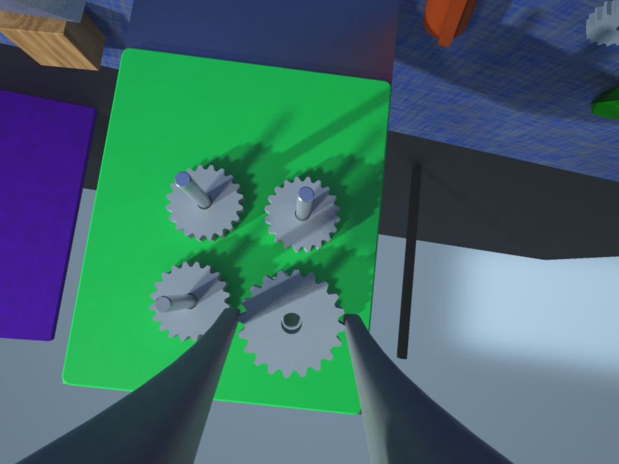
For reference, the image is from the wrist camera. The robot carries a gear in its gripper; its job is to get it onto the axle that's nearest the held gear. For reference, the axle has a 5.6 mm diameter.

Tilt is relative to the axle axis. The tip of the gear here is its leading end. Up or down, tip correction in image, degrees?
Down 5°
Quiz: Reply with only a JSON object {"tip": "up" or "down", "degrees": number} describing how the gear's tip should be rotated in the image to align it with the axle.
{"tip": "down", "degrees": 5}
